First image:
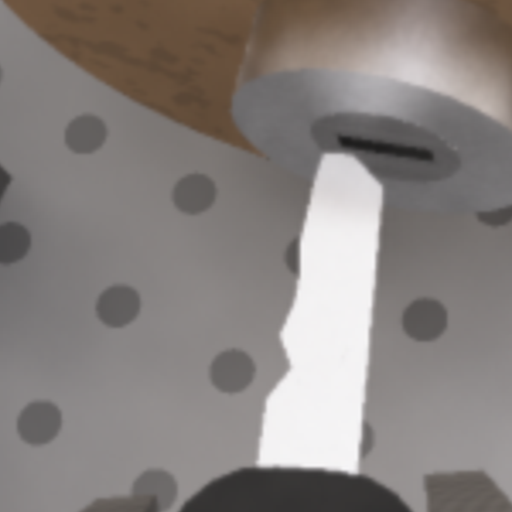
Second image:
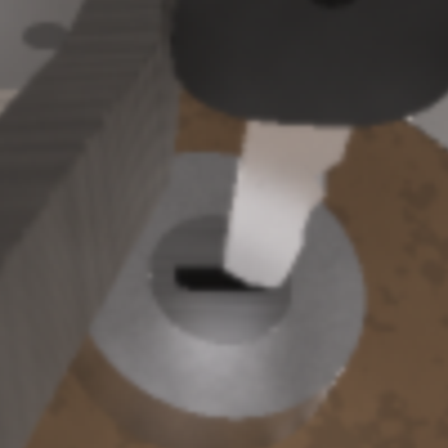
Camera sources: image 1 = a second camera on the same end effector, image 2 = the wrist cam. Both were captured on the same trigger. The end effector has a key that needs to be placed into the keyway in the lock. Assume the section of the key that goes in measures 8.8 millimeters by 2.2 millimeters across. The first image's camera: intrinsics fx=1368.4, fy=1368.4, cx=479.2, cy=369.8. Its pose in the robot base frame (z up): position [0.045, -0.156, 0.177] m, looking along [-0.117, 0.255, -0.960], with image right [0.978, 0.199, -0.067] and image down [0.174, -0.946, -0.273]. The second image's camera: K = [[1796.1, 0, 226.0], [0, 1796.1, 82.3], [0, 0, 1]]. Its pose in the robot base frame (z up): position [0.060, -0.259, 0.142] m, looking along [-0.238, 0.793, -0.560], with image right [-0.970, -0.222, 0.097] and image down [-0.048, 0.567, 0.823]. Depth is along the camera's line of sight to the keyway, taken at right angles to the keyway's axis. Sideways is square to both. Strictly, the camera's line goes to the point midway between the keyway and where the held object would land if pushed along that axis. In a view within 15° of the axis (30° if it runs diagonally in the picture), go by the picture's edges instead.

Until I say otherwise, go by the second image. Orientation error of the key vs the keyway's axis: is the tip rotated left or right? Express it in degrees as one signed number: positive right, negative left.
7
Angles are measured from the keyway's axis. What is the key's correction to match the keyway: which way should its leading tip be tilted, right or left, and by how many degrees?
Left, 7 degrees
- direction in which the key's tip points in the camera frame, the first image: [0.06, -0.96, 0.28]
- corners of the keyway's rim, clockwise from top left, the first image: (336, 134), (431, 149), (434, 161), (341, 146)
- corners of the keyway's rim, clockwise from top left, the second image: (174, 265), (264, 268), (267, 291), (176, 290)
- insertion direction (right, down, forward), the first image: [0.20, -0.95, 0.26]
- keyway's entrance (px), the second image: (220, 278)
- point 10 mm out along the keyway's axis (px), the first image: (363, 243)
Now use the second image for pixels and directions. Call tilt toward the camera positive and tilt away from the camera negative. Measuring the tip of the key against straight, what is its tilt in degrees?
-5°
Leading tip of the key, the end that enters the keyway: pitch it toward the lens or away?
Toward the lens
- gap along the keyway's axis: 2.2 mm
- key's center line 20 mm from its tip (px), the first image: (318, 357)
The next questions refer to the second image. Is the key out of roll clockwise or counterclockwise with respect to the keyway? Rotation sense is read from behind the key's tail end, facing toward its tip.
clockwise
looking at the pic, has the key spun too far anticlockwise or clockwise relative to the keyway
clockwise
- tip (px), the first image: (338, 158)
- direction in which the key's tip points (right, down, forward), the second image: [-0.09, 0.56, 0.83]
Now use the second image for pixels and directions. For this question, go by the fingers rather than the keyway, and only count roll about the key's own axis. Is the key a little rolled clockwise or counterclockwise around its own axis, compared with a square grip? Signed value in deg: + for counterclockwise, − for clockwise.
-1
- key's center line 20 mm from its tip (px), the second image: (288, 173)
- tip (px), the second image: (265, 276)
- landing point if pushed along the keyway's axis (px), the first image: (343, 138)
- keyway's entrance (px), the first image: (385, 148)
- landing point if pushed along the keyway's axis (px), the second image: (260, 286)
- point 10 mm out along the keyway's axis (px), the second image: (243, 229)
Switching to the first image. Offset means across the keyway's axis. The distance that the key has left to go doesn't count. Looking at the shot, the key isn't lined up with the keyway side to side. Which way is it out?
Left
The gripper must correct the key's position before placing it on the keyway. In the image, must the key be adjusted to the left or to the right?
To the right
